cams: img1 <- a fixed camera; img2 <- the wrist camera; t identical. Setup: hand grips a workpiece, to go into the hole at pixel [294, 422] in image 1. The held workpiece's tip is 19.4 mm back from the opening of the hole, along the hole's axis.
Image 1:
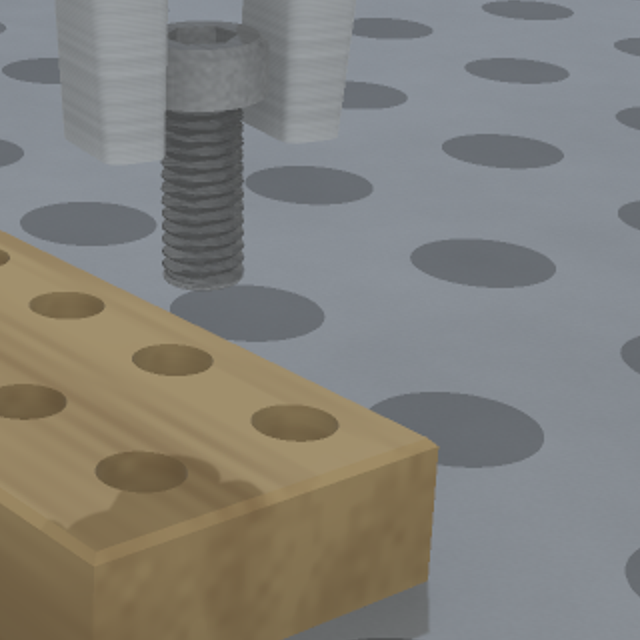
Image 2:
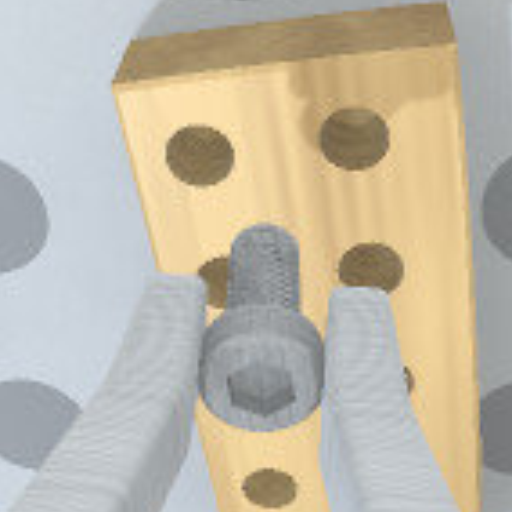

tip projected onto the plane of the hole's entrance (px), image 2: [272, 183]
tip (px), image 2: [264, 251]

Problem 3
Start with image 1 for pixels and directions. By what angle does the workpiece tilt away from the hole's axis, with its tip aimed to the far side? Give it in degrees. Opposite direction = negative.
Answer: 2
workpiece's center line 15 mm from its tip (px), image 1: [202, 157]
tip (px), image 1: [203, 276]
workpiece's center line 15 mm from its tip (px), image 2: [263, 315]

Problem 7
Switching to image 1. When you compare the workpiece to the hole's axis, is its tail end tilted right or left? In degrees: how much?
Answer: 3° left

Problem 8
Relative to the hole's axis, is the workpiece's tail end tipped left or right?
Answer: left

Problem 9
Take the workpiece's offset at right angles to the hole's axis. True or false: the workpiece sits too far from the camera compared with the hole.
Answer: False
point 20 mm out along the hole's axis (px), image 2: [183, 223]
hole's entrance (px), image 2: [199, 156]
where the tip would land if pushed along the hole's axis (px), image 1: [197, 425]
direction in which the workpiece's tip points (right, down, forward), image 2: [0.06, -0.62, 0.78]
